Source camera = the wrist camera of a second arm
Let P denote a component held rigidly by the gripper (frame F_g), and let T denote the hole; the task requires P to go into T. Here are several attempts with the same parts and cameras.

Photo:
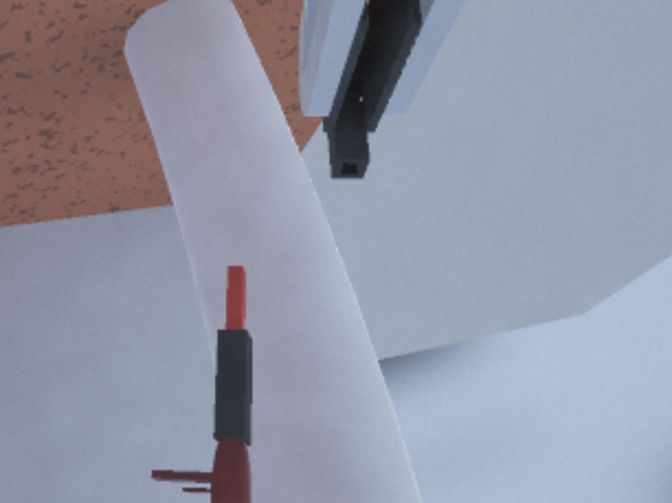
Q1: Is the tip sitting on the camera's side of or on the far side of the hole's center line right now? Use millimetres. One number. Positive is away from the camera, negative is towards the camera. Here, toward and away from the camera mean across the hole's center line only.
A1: -3.4
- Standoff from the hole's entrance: 18.5 mm

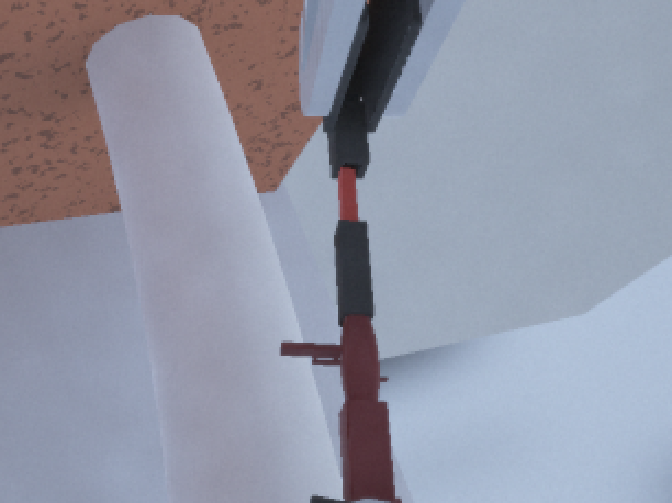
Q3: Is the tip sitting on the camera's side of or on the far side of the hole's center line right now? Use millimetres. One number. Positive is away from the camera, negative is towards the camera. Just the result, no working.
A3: -1.6
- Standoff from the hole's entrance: 1.5 mm
